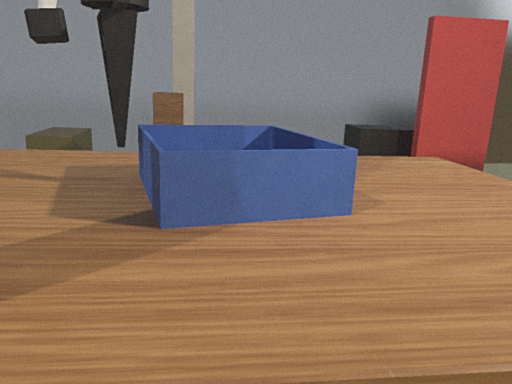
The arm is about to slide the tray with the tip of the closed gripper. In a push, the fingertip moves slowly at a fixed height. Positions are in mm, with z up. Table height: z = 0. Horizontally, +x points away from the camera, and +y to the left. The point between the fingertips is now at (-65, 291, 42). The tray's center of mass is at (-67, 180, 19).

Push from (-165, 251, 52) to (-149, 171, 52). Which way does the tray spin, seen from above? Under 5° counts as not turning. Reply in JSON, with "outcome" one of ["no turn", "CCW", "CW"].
{"outcome": "CCW"}
